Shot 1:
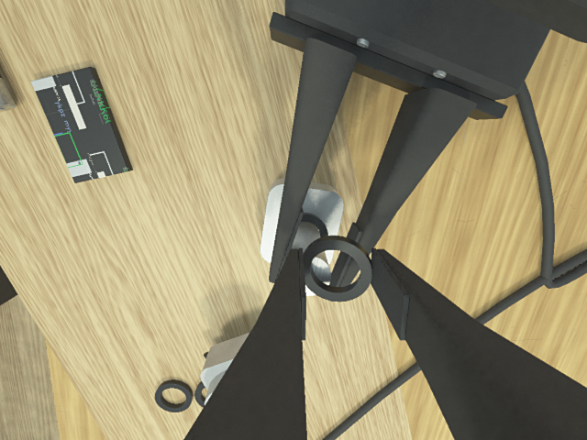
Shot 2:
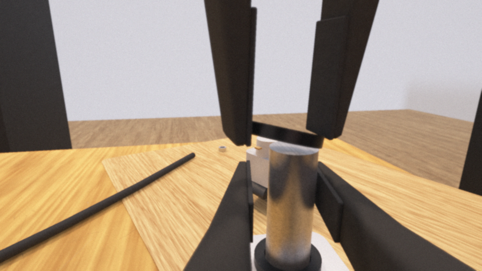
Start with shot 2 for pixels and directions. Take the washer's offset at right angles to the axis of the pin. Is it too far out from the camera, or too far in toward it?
Too far in toward the camera, 13 mm.
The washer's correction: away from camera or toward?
Away from the camera.
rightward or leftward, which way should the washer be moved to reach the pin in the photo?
rightward
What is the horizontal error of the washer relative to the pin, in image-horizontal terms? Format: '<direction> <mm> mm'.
left 6 mm
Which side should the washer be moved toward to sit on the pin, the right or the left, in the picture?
right
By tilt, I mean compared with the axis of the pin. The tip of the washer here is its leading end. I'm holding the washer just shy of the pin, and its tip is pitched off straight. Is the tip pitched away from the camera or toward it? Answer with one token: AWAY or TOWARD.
TOWARD
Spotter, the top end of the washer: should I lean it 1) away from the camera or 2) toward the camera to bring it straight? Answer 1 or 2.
2
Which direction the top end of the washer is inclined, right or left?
It is inclined to the right.
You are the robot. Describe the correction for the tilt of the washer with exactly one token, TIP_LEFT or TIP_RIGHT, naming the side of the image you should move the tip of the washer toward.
TIP_RIGHT
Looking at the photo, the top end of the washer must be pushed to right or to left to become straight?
left
